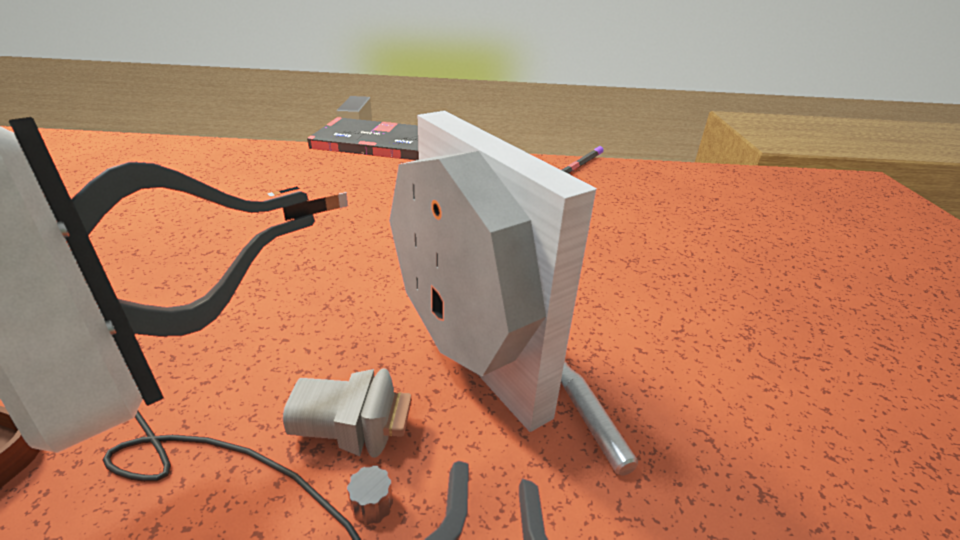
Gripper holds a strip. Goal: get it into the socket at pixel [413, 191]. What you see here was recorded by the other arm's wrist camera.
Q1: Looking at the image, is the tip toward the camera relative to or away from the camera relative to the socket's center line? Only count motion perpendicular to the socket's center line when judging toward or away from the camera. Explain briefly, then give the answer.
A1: Tip at [347, 199], socket at [413, 191]
Gap along the axis ≈ 29.3 mm
Pushed straight in, it lands at [405, 186]
Its miss has a component of 6.9 px away from the camera
Scale that way ≈ 0.85 px/mm
Offset = 6.9 / 0.85 = 8.1 mm
So: Away
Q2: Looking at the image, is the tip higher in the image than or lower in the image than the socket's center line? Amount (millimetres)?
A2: 3.6 mm higher
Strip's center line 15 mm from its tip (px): [315, 206]
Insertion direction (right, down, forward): [0.83, -0.29, 0.49]
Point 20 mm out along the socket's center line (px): [374, 201]
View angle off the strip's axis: 73°
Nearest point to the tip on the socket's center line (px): [354, 205]
